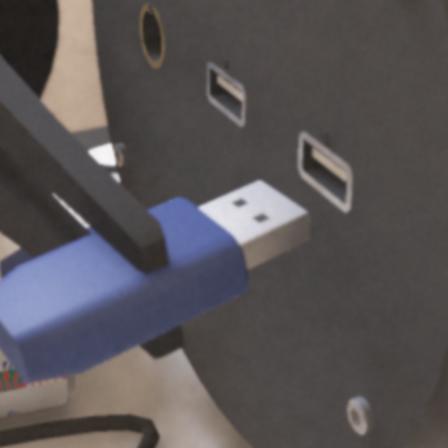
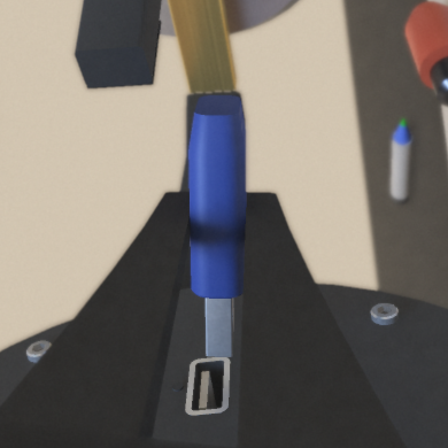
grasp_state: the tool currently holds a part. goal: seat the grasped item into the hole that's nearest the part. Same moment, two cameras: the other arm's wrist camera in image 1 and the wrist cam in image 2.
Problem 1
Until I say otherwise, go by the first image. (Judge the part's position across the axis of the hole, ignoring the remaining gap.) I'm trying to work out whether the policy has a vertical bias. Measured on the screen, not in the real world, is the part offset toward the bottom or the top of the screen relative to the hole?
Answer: Bottom
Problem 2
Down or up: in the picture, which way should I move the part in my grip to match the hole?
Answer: up
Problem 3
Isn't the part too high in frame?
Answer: No
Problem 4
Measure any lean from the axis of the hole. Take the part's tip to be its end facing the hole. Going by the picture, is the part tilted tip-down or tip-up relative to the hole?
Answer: tip-up
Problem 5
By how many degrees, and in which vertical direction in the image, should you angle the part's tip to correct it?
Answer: 11° down
